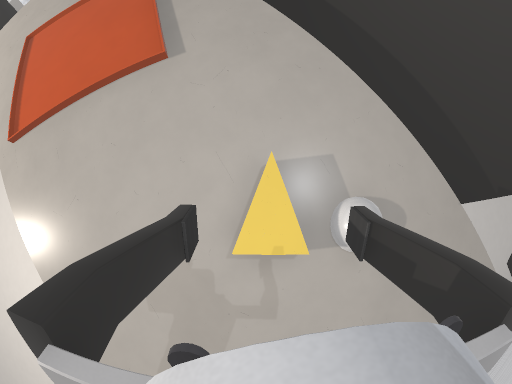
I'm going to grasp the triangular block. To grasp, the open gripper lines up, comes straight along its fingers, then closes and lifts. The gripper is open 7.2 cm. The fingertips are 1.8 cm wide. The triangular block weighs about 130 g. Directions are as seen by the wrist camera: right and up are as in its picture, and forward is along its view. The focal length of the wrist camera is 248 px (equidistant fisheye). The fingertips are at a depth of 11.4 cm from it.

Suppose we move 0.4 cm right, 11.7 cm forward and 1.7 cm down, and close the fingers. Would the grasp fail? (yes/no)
no

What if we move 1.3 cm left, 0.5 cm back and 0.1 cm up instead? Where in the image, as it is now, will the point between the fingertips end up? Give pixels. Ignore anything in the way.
[246, 223]

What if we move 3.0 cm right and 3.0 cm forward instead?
[321, 217]

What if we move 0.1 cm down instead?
[274, 226]

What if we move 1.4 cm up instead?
[274, 193]

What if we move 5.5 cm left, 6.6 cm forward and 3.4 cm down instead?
[194, 257]

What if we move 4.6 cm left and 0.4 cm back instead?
[175, 224]

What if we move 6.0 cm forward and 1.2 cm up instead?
[268, 196]

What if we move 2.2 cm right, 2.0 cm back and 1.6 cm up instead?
[333, 190]
